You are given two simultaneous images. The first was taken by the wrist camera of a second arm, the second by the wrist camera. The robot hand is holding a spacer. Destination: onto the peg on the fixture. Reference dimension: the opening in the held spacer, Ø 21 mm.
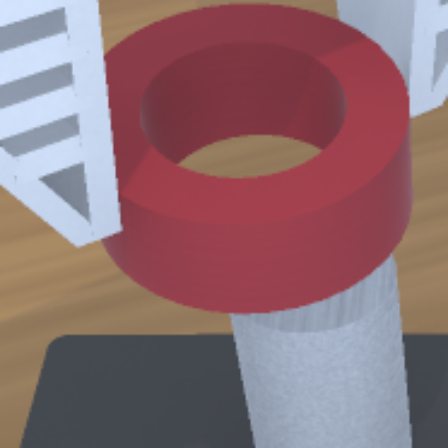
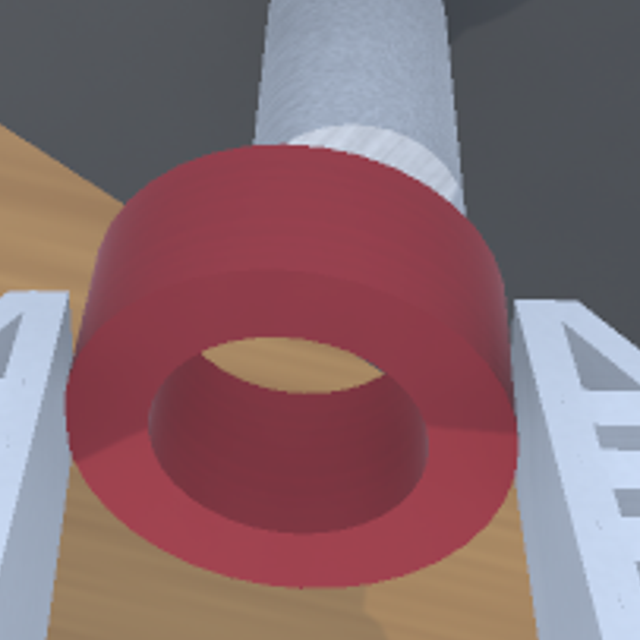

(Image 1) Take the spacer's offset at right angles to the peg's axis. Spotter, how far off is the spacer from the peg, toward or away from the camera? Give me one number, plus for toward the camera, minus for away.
+1.1 mm
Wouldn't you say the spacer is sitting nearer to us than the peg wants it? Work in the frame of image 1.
Yes
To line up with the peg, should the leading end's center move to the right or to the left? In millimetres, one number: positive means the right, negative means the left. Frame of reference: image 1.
4.7
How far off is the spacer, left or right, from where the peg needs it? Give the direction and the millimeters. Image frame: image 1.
4.7 mm left
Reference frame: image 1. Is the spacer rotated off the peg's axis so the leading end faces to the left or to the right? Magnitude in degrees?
1.4° left
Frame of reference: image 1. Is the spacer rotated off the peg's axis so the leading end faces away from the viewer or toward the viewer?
away
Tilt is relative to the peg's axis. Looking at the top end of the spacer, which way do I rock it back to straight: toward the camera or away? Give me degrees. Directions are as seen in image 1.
Away from the camera, 4.9°
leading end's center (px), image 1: [256, 200]
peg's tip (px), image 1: [310, 273]
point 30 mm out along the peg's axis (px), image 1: [280, 57]
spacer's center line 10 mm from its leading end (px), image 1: [247, 131]
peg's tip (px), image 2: [355, 216]
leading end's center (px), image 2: [297, 302]
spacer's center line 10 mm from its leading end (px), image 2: [289, 402]
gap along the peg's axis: 12.7 mm
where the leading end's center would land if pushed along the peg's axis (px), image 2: [302, 204]
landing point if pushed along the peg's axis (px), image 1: [270, 285]
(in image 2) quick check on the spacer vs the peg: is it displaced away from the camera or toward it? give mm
toward the camera, 0.9 mm
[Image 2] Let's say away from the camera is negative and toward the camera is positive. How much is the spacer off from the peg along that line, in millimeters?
+0.9 mm
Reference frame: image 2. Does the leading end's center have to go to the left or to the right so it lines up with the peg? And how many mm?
4.8 mm right
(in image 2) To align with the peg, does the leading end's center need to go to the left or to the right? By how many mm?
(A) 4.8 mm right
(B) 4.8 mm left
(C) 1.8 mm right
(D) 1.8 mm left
A
